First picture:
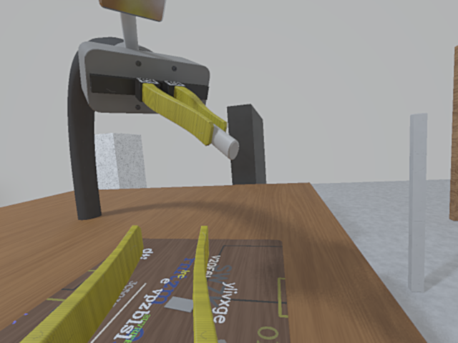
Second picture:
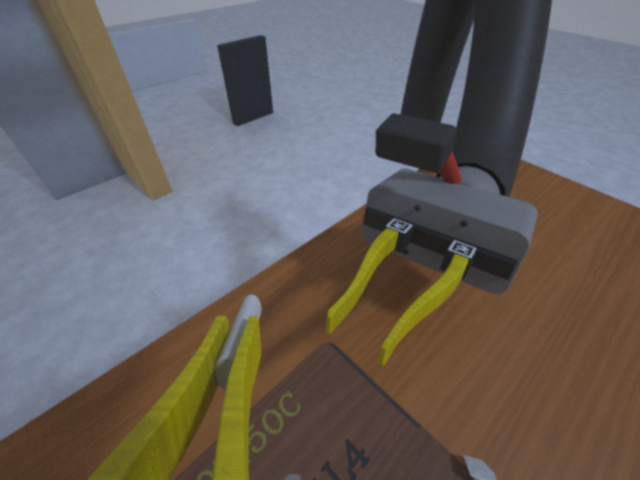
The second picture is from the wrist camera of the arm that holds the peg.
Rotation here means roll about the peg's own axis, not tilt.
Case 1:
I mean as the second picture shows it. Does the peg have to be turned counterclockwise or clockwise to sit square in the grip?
Counterclockwise

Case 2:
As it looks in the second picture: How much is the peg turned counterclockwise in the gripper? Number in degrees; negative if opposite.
-4

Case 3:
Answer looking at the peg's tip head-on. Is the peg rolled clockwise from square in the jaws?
No
